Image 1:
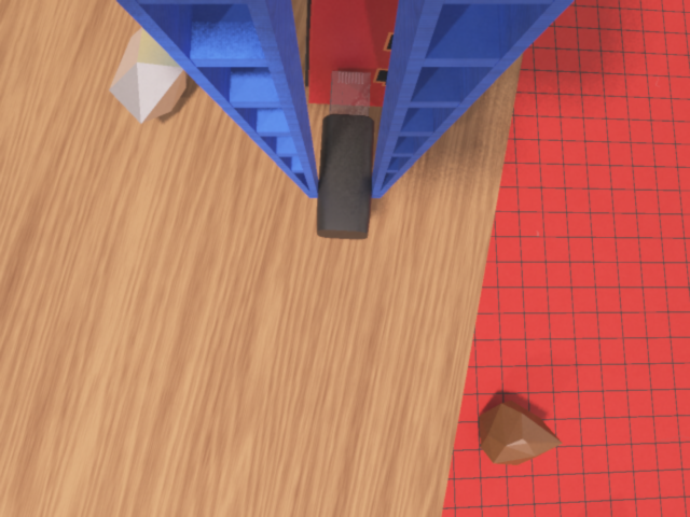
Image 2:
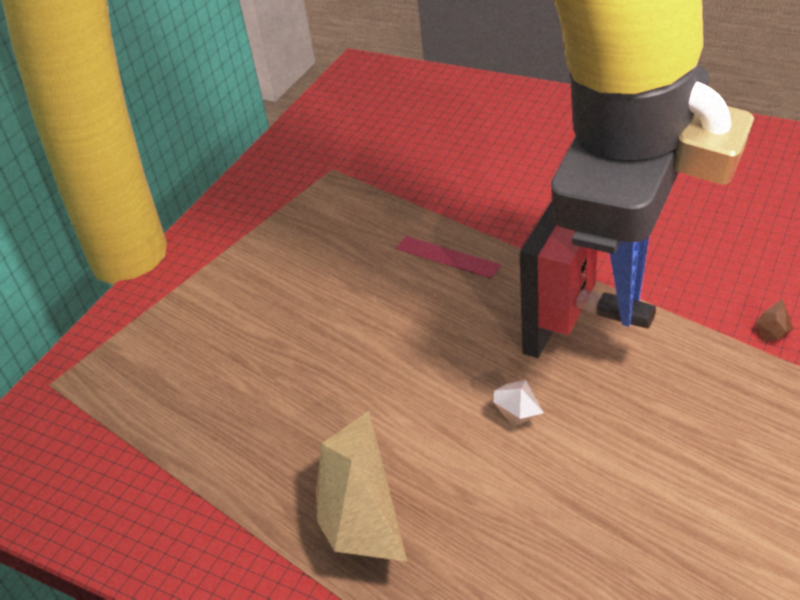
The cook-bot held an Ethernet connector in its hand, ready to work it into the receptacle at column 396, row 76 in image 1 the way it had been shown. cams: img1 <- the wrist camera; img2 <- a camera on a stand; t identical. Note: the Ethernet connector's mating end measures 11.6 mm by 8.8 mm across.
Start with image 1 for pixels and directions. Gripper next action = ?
Swing the Ethernet connector's tail end 3° right and 3° farther from the camera, pivoting on its tip. Roll it 6° clockwise, as seen from its tail end. Shift the Ethernet connector 14.1 mm right and 5.0 mm farther from the camera. Then guide it straight in.
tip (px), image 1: [351, 77]
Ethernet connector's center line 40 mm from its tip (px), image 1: [344, 202]
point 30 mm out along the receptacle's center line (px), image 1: [397, 168]
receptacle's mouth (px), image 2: [583, 285]
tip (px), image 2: [579, 297]
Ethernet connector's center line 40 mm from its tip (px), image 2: [637, 313]
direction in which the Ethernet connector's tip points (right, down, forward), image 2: [-0.85, -0.25, 0.46]
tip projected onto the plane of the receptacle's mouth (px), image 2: [575, 297]
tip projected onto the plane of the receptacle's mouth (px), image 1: [351, 69]
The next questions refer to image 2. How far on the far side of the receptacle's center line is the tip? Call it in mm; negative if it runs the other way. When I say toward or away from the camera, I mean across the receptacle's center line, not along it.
-12.3
